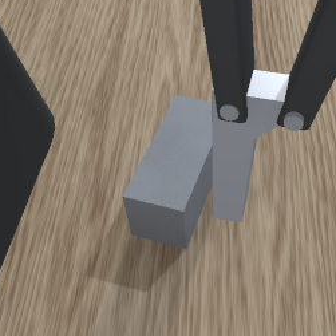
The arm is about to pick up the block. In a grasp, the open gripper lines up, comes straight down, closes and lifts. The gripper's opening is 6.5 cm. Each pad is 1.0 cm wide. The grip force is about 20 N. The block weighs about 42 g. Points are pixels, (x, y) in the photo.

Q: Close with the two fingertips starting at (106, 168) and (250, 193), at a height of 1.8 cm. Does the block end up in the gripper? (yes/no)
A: yes
